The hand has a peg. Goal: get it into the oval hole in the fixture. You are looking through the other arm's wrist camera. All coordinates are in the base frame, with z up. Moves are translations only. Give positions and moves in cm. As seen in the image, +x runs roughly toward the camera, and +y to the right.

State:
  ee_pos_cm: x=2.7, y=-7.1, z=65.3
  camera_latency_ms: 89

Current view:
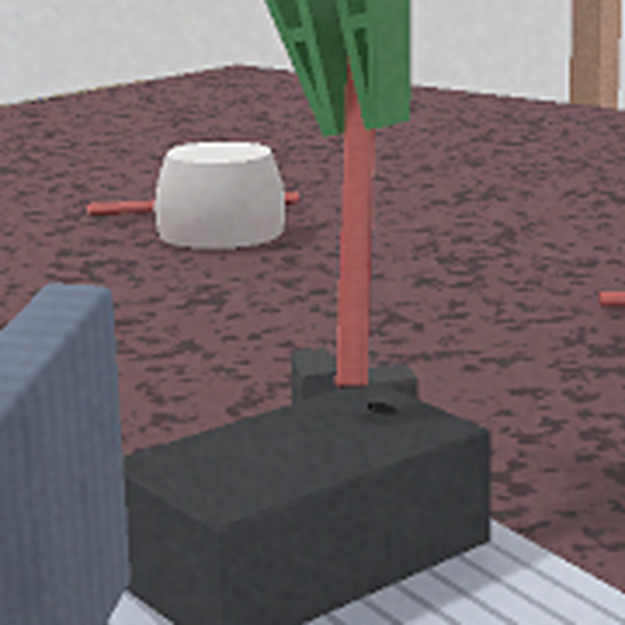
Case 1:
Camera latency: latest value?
89 ms
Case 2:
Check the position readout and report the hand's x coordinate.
2.7 cm
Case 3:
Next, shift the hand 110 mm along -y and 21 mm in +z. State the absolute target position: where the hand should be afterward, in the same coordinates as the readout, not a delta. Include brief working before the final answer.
Now at x=2.7, y=-7.1, z=65.3
Move by x=0.0, y=-11.0, z=2.1
x: 2.7 + 0.0 = 2.7
y: -7.1 - 11.0 = -18.1
z: 65.3 + 2.1 = 67.4
Final answer: x=2.7, y=-18.1, z=67.4
